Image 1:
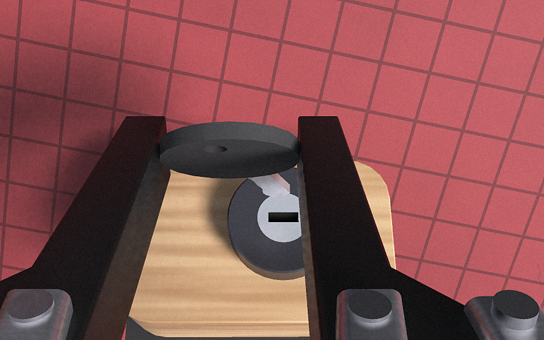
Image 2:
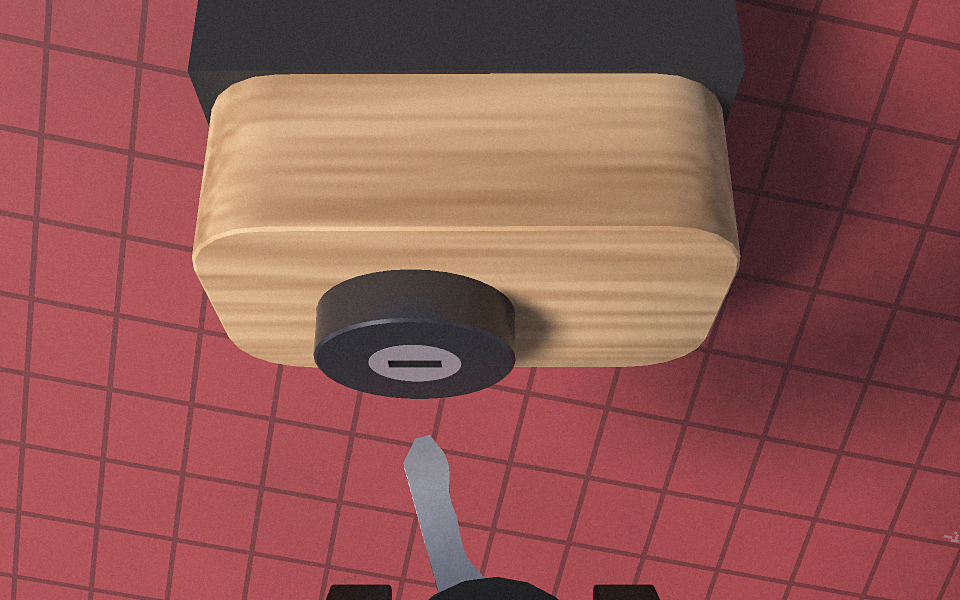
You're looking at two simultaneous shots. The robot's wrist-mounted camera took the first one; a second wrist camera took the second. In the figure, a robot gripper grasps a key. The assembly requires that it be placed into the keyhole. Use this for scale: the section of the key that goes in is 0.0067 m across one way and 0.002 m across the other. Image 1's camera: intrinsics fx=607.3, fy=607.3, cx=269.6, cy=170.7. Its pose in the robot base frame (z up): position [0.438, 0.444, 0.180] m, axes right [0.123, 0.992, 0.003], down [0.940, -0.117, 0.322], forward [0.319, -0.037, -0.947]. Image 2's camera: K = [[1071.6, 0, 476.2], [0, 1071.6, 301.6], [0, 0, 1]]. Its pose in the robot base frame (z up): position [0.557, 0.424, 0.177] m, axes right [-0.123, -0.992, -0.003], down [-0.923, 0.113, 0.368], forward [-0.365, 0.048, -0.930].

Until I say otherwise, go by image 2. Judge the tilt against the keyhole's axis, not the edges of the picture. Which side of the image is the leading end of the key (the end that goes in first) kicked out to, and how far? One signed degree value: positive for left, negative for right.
15°

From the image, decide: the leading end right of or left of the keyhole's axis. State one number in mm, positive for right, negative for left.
+1.4

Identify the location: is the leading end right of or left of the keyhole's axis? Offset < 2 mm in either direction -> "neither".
neither

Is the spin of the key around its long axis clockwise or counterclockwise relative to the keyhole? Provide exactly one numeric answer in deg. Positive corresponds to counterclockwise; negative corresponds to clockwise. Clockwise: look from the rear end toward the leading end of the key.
0

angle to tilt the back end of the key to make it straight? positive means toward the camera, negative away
-9°

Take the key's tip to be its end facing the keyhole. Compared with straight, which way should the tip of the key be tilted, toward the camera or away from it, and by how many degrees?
Toward the camera, 9°
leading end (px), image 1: (278, 192)
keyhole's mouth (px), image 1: (283, 217)
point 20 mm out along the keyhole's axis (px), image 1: (285, 186)
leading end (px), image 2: (422, 440)
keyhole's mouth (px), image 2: (414, 363)
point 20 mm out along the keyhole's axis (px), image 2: (411, 506)
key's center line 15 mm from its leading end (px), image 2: (452, 541)
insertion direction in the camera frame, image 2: [0.00, -0.90, 0.44]
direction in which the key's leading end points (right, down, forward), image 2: [-0.27, -0.79, 0.55]
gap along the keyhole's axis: 10.2 mm
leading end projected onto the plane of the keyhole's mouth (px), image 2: (424, 370)
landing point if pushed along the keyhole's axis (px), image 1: (278, 208)

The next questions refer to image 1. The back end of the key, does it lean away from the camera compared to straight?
No

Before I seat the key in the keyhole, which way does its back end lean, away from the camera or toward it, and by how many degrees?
Toward the camera, by 9 degrees.

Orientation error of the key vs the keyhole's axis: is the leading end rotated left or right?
right

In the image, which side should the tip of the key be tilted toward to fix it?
Left
